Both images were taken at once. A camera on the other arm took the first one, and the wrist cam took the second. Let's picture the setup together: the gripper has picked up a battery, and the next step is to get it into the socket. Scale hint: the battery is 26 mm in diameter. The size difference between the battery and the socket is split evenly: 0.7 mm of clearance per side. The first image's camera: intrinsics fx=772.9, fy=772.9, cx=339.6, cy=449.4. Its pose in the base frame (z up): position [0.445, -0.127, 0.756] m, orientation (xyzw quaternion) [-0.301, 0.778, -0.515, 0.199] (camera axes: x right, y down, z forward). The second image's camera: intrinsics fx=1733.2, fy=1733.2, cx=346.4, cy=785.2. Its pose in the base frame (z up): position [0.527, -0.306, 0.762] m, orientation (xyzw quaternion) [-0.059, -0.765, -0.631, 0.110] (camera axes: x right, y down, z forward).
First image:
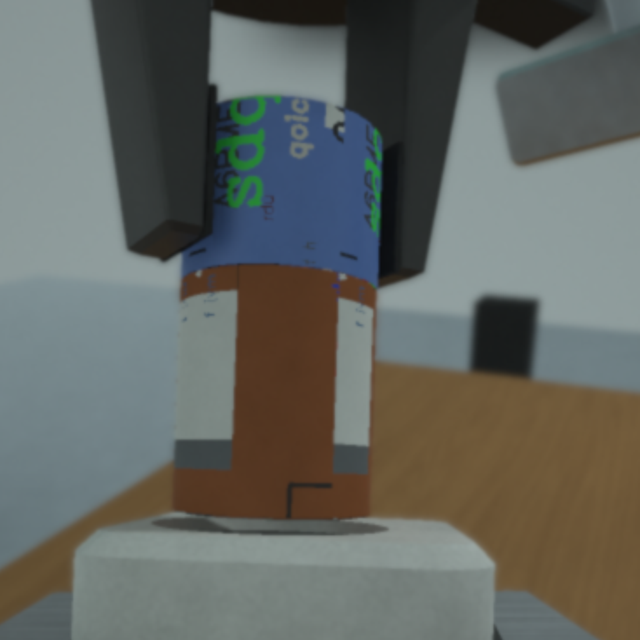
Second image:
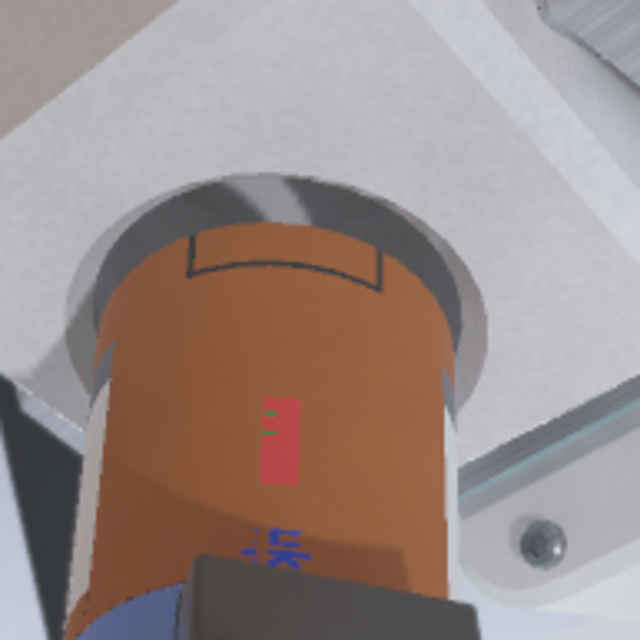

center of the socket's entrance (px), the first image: (271, 524)
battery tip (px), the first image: (271, 514)
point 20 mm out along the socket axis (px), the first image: (276, 373)
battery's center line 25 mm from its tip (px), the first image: (278, 325)
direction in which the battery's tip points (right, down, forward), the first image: [-0.03, 1.00, -0.02]
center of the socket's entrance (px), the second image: (276, 344)
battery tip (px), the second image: (276, 358)
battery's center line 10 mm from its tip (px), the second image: (272, 463)
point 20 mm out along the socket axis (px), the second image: (268, 560)
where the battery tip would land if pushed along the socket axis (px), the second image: (276, 344)
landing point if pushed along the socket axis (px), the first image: (271, 524)

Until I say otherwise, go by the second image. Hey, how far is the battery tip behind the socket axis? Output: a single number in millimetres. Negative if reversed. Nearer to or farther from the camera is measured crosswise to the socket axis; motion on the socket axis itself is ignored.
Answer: 0.0

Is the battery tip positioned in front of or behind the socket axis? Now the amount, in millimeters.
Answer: 0.0 mm
